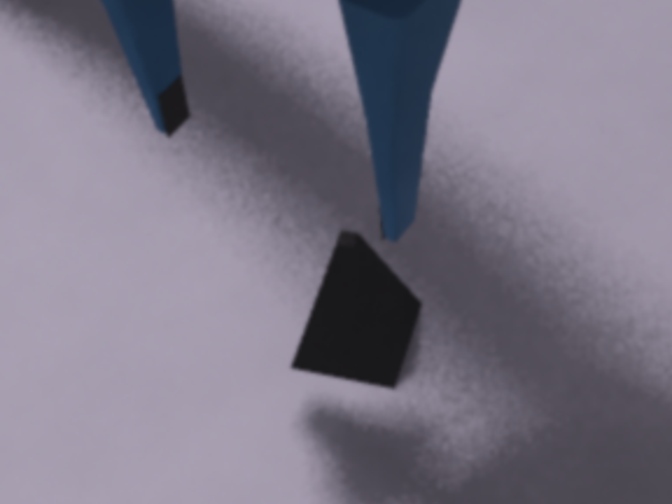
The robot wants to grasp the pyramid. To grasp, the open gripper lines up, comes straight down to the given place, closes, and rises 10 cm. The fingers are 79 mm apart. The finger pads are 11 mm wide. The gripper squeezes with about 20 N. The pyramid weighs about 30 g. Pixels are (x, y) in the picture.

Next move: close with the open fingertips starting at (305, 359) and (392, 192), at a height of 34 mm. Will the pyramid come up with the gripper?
Yes.
